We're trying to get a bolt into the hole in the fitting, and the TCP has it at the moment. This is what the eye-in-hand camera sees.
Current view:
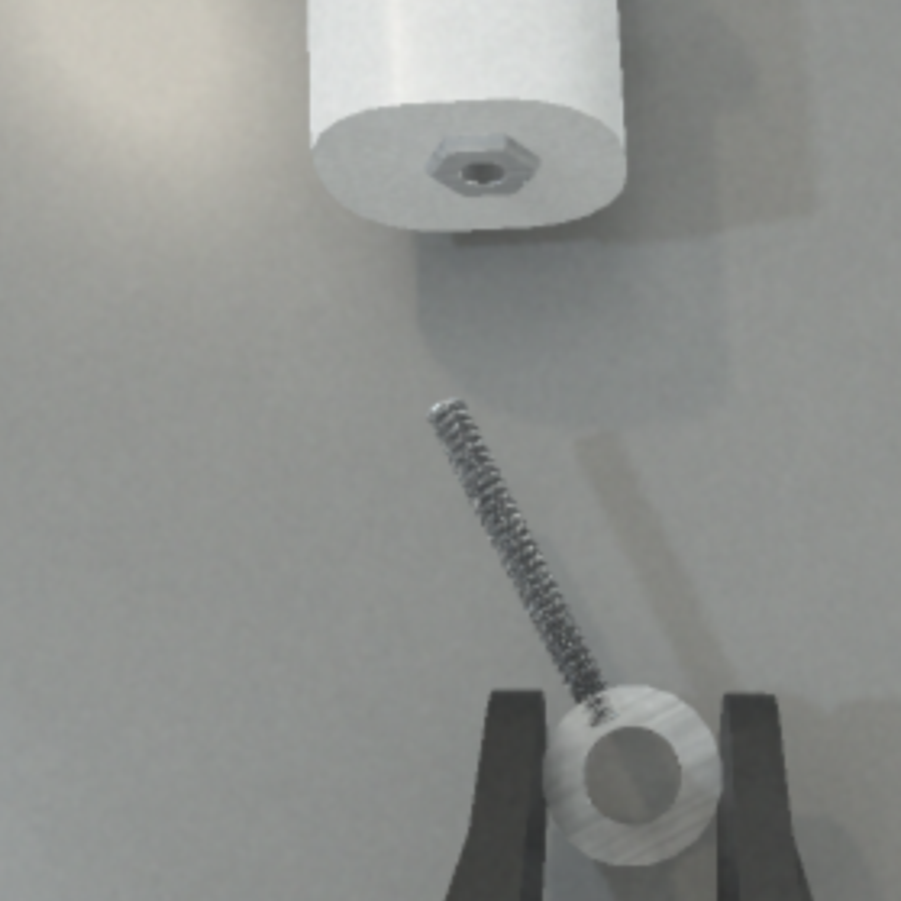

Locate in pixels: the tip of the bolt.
[444, 406]
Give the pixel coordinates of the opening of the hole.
[483, 174]
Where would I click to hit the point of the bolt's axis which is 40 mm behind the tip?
[638, 788]
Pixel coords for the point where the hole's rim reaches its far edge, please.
[483, 185]
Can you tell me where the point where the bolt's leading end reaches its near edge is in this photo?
[443, 399]
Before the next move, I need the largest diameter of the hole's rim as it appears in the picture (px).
45 px
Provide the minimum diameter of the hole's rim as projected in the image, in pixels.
22 px
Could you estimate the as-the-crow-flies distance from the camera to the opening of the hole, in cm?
13.6 cm
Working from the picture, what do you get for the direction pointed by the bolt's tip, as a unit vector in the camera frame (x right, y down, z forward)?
[-0.46, -0.88, 0.09]
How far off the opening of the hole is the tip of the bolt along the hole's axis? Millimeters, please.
21.0 mm
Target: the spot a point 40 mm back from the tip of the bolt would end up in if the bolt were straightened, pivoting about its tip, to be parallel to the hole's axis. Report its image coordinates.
[458, 837]
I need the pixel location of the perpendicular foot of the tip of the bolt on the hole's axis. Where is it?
[491, 391]
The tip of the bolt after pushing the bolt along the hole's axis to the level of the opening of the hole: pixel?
[436, 195]
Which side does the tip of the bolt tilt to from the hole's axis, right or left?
Left
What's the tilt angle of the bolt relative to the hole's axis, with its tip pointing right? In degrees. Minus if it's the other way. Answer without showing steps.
-24
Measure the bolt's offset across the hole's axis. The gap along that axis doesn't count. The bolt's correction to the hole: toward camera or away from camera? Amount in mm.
Toward camera, 4.4 mm.
